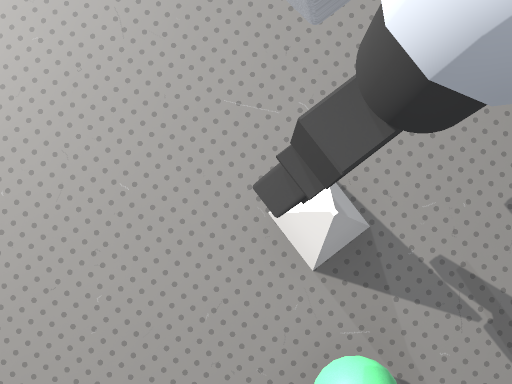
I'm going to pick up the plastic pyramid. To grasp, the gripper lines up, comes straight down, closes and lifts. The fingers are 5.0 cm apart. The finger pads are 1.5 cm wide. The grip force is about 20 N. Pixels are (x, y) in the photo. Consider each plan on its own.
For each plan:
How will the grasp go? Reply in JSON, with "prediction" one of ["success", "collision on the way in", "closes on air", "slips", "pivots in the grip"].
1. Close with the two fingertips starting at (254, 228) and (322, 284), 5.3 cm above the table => {"prediction": "closes on air"}
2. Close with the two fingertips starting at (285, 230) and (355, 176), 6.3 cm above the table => {"prediction": "success"}
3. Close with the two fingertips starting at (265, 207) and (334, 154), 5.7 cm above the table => {"prediction": "closes on air"}
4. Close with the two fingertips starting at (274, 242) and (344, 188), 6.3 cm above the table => {"prediction": "success"}
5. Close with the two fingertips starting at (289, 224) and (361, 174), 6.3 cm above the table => {"prediction": "success"}
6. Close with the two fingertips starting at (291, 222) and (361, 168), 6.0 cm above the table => {"prediction": "success"}
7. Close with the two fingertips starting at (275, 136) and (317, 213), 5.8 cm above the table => {"prediction": "collision on the way in"}
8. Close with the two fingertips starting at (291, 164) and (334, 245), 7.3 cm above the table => {"prediction": "success"}
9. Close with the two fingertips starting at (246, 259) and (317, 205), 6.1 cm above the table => {"prediction": "collision on the way in"}
